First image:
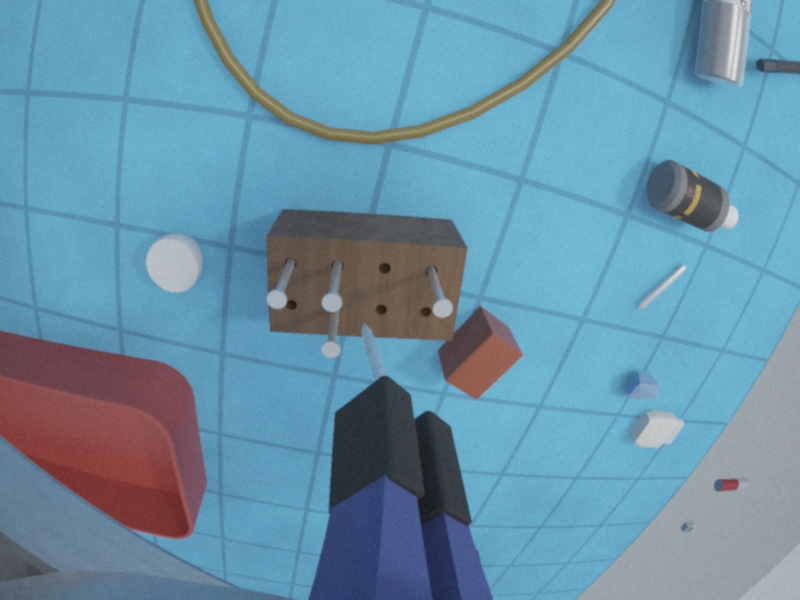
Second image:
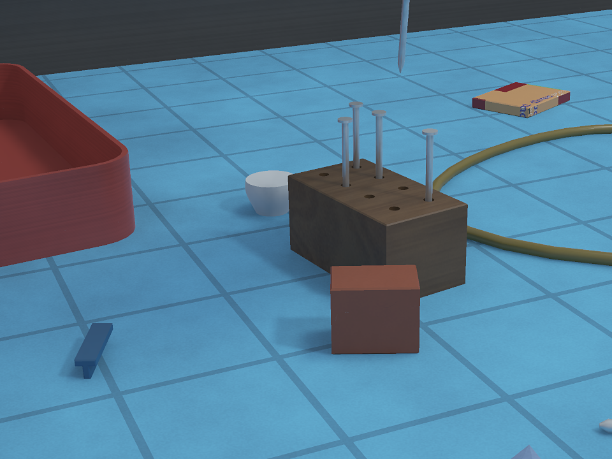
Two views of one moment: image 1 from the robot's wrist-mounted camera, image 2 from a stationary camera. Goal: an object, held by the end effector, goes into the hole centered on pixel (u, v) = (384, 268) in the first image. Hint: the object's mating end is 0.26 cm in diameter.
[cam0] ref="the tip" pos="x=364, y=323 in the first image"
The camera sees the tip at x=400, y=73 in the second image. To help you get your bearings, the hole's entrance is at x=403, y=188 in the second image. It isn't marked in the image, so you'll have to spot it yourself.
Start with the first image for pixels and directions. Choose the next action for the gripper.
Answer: Swing the object's back end 9.2° left and 3.3° closer to the camera, pivoting on its tip. Move the object 6.6 mm right and 4.2 mm farther from the camera. Then slide it straight in.
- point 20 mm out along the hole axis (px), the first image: x=387, y=294
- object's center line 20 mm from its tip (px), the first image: x=378, y=374
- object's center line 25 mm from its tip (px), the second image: x=405, y=9
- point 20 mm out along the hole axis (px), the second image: x=403, y=138
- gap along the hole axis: 43.9 mm
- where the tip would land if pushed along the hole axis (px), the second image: x=399, y=181
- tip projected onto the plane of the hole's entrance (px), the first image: x=364, y=257
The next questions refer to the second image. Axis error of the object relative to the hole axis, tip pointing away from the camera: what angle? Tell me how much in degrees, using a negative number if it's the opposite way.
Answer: +9.0
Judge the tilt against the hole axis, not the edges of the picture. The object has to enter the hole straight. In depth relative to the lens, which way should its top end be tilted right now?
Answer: Away from the lens
